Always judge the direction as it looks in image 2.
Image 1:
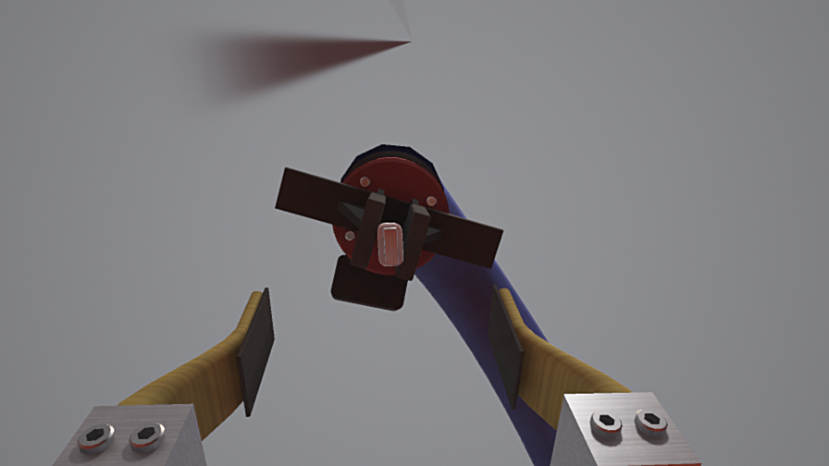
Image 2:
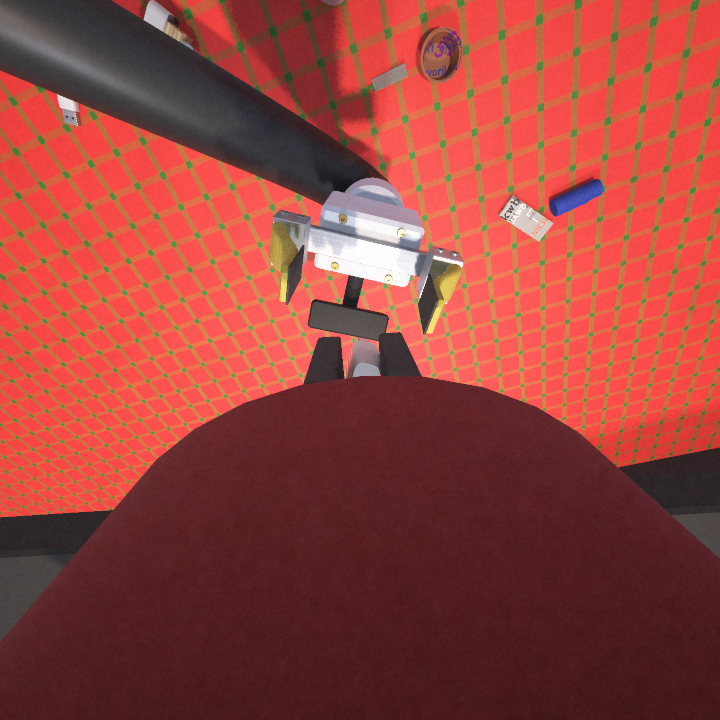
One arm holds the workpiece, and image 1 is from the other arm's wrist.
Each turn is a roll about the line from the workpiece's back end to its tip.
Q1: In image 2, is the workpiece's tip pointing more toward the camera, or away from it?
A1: Away
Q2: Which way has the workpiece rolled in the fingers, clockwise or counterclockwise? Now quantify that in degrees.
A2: Clockwise, 19 degrees
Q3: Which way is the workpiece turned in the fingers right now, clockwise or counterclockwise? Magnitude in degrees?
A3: Clockwise, 19 degrees
